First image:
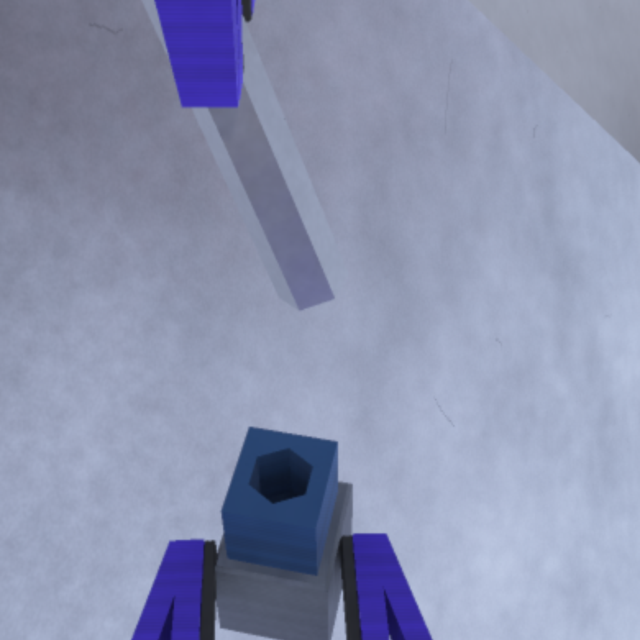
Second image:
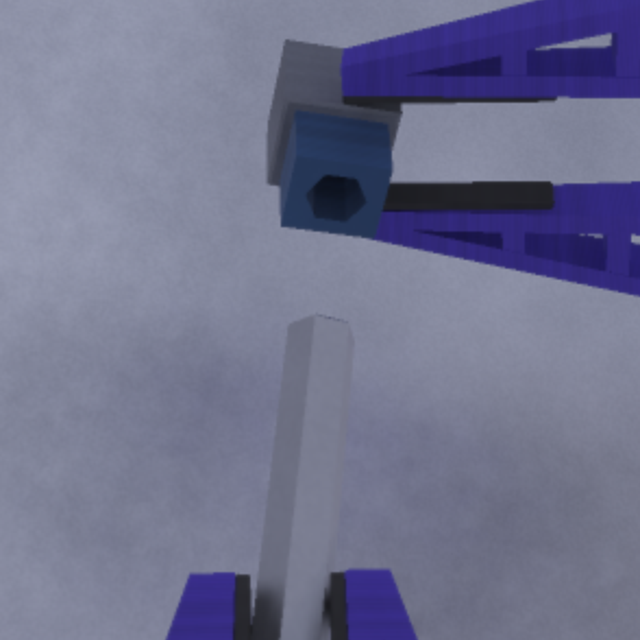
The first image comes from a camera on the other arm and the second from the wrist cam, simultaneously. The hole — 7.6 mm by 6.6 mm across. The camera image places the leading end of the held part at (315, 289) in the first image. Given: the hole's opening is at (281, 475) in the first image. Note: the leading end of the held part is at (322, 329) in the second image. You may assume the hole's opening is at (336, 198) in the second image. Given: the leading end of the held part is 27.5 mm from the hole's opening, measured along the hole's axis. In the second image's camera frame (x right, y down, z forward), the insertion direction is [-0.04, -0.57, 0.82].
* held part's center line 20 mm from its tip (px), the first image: (240, 118)
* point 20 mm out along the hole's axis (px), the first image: (273, 357)
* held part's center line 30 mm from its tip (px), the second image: (291, 625)
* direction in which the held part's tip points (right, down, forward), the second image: [0.08, -0.80, 0.60]
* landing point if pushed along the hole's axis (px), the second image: (316, 169)
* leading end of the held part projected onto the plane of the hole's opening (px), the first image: (319, 458)
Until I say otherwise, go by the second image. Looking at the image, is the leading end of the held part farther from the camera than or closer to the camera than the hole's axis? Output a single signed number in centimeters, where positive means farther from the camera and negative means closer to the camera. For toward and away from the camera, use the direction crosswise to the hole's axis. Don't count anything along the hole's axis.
-0.4
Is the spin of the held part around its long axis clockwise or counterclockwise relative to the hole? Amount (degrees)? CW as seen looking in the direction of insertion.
clockwise, 9 degrees
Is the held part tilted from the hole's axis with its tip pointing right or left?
right
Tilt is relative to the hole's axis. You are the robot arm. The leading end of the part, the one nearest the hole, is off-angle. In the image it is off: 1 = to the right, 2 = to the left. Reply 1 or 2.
1
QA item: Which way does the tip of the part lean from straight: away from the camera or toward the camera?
The tip leans 18° toward the camera.
